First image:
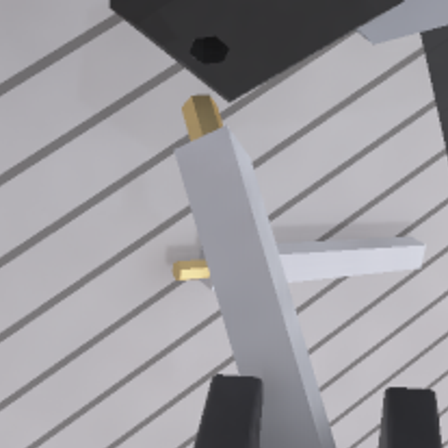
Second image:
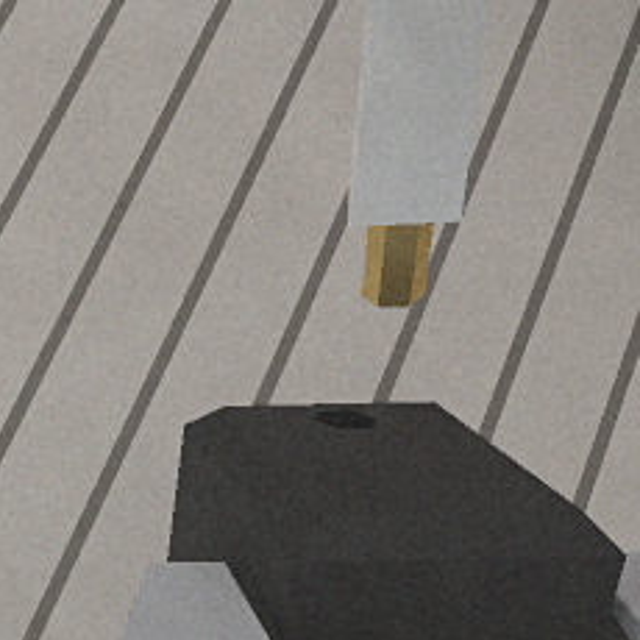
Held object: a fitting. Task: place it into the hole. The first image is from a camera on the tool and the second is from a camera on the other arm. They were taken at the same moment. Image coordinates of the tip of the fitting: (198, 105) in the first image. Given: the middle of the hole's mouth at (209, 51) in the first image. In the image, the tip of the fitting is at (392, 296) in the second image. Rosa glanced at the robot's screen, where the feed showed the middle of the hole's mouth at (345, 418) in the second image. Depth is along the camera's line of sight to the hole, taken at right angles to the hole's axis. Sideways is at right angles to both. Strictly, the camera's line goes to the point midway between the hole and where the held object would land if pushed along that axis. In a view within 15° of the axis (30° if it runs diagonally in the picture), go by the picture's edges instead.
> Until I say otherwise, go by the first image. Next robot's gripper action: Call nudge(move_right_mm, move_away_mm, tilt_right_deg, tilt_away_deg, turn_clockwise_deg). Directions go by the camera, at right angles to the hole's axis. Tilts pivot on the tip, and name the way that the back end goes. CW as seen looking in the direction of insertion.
nudge(1.2, 1.3, -13, 0, -18)
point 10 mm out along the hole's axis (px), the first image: (210, 121)
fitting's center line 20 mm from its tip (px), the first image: (243, 258)
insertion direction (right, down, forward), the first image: [-0.05, -0.93, 0.36]
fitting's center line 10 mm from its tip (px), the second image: (408, 156)
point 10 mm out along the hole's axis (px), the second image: (370, 282)
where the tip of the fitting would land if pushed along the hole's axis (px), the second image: (369, 418)
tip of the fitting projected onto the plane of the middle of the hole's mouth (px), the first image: (198, 42)
